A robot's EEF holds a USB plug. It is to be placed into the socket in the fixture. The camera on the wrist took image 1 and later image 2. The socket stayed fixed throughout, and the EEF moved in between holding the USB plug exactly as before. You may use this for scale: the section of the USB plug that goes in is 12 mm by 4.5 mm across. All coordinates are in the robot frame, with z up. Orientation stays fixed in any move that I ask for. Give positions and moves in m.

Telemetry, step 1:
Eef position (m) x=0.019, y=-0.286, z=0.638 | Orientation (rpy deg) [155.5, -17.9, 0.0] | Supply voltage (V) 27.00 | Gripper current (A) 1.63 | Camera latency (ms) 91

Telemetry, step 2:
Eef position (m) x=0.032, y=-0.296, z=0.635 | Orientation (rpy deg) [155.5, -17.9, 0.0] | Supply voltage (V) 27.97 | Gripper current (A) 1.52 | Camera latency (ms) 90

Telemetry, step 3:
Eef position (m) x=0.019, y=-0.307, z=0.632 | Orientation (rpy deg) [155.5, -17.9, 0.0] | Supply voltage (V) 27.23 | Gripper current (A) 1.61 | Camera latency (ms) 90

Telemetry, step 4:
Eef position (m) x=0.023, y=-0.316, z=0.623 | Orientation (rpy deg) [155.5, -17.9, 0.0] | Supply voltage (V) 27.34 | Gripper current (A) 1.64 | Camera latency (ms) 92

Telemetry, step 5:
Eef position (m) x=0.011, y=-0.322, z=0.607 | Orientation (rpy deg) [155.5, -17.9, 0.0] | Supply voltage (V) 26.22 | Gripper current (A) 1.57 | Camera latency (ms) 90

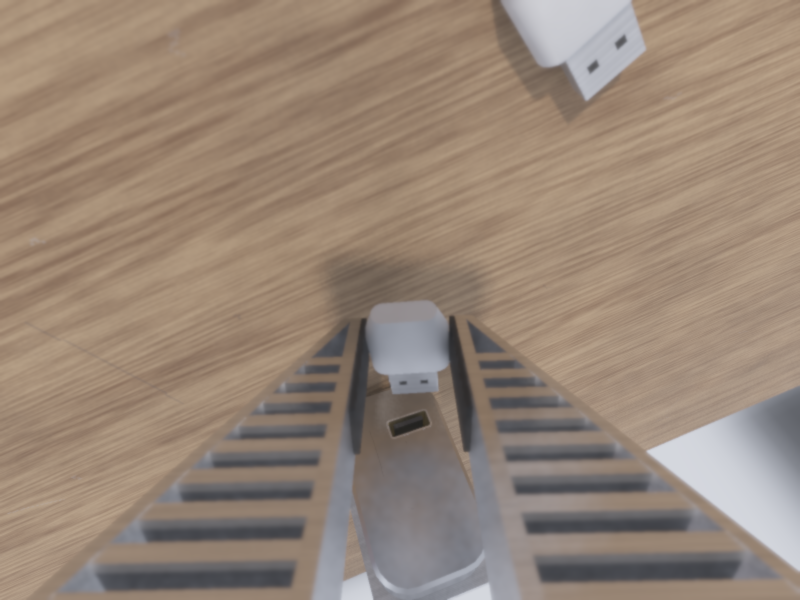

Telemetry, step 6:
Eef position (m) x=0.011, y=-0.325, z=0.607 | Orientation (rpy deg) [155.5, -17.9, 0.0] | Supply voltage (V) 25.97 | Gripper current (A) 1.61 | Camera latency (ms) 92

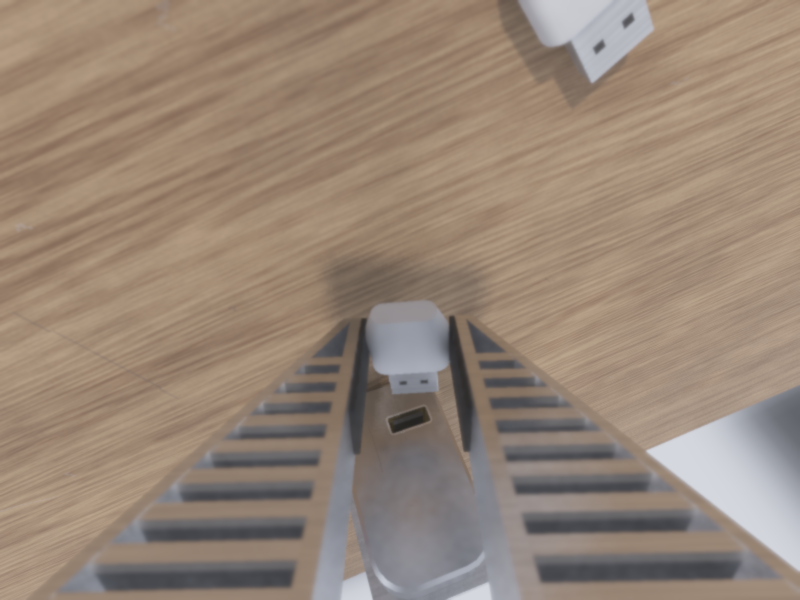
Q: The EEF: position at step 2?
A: x=0.032, y=-0.296, z=0.635
